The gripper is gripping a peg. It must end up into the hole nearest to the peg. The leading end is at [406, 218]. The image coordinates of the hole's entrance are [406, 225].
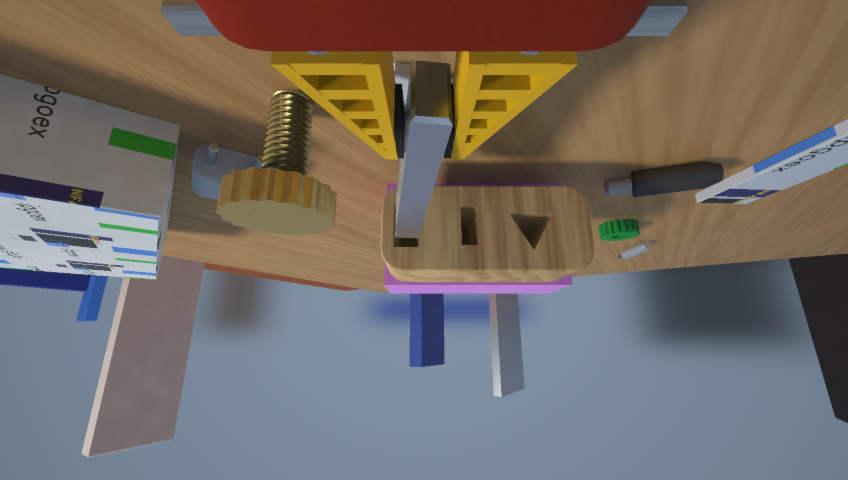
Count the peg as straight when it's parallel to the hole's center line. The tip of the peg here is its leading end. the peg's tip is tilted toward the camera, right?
yes
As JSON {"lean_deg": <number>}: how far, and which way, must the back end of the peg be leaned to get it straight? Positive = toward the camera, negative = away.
{"lean_deg": 3.4}
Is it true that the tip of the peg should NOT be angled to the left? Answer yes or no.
yes
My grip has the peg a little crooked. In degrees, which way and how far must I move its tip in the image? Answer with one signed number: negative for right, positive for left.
-7.7°
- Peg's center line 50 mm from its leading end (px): [418, 155]
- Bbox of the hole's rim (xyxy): [393, 205, 418, 246]
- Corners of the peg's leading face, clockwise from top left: [398, 201], [415, 202], [415, 236], [397, 236]
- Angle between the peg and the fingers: 9.0 degrees
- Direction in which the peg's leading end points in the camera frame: [-0.12, 0.35, 0.93]
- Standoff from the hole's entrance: 10.4 mm
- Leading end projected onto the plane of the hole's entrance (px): [407, 225]
